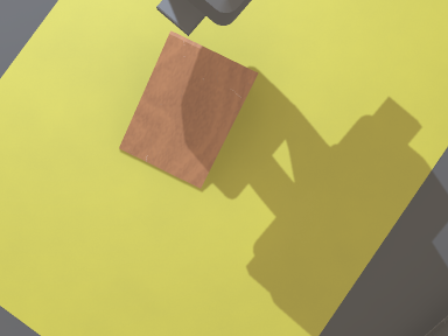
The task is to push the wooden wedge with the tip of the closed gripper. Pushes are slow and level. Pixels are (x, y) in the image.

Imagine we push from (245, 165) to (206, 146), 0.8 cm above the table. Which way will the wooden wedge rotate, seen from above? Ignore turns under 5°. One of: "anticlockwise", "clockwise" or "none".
clockwise
